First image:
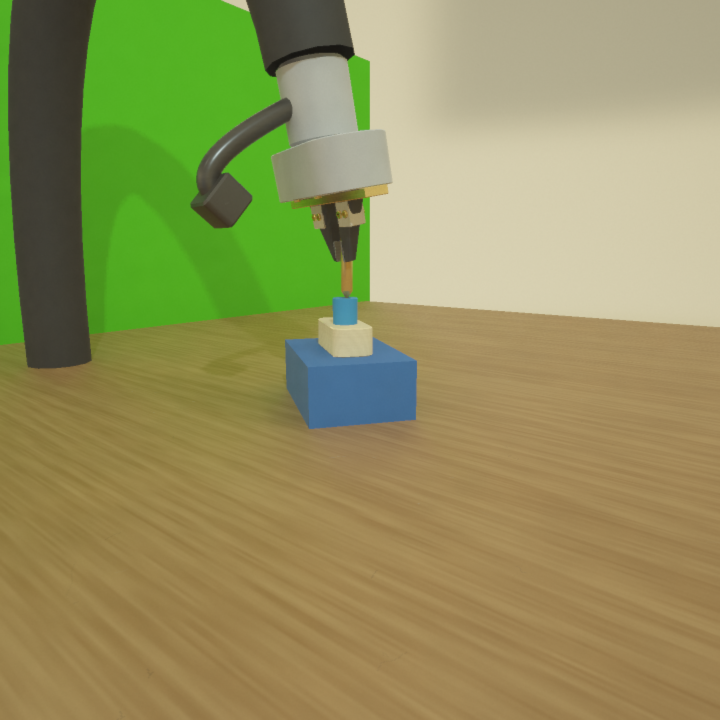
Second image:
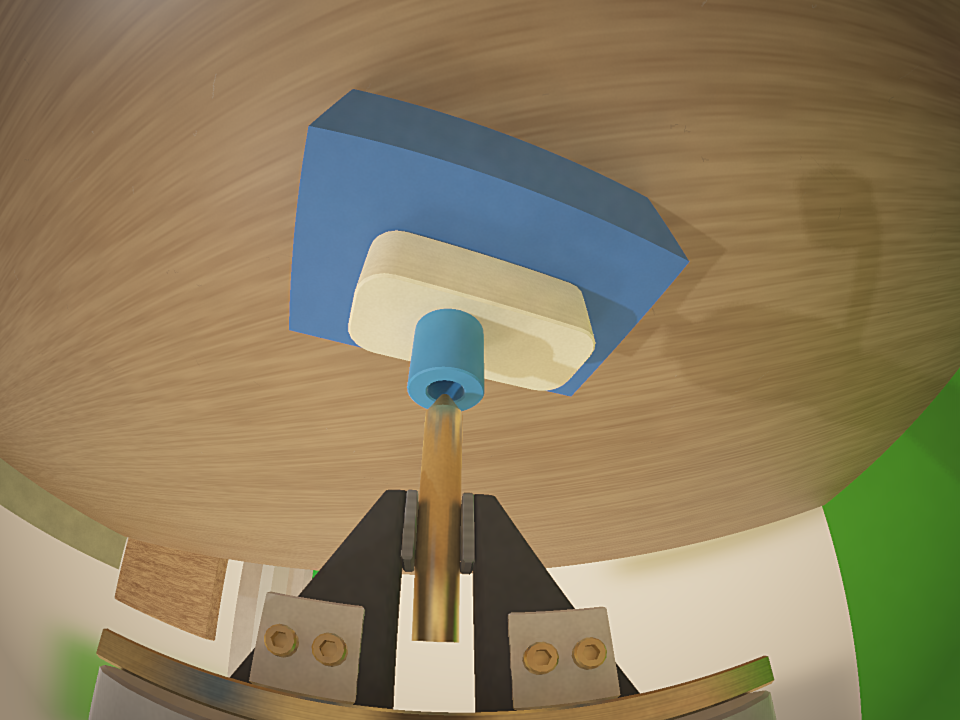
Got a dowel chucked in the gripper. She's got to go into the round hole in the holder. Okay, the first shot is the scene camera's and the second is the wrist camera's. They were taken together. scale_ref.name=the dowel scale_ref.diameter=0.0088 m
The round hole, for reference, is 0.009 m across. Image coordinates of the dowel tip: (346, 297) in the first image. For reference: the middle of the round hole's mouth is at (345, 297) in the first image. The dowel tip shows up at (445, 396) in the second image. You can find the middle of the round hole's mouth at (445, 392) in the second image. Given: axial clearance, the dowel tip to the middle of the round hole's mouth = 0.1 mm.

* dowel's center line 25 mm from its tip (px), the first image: (346, 263)
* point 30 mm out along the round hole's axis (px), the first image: (344, 257)
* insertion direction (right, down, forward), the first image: [0.00, 0.98, 0.20]
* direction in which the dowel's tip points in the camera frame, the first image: [0.00, 0.98, 0.20]
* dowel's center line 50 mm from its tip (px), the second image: (436, 611)
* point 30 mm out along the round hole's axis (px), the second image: (439, 512)
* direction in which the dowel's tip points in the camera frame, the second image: [-0.01, -0.76, 0.65]
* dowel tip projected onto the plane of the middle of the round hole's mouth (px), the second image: (445, 396)
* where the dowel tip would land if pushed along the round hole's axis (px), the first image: (346, 297)

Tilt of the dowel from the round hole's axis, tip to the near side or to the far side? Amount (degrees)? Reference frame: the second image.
0.0°

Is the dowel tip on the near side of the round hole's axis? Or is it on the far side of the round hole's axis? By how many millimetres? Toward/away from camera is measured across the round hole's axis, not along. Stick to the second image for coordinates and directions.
far side, 2 mm

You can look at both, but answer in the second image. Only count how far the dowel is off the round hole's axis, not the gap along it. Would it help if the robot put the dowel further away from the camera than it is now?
No

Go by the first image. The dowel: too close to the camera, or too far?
Too far

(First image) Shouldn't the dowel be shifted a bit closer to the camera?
Yes
